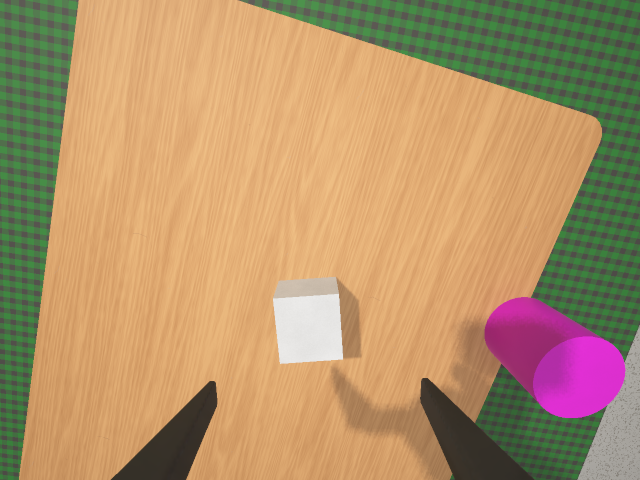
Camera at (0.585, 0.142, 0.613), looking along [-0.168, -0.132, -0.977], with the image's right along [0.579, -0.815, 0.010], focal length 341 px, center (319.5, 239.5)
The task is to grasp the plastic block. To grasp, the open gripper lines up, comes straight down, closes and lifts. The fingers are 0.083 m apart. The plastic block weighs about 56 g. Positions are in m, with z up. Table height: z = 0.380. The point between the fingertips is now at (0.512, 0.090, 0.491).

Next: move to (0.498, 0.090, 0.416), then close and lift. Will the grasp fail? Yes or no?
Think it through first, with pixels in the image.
Open fingertips: (239, 330) and (371, 329)
Their height above the table: 0.036 m
Way in: clear.
Between the pads: nothing. They close 0.002 m short of it.
Answer: Yes

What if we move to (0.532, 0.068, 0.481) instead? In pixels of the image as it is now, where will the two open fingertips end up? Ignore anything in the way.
(290, 370) and (481, 367)

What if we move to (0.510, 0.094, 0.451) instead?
(229, 341) and (388, 338)

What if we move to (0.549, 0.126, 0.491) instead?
(186, 272) and (407, 270)

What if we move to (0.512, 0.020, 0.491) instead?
(354, 473) and (545, 470)
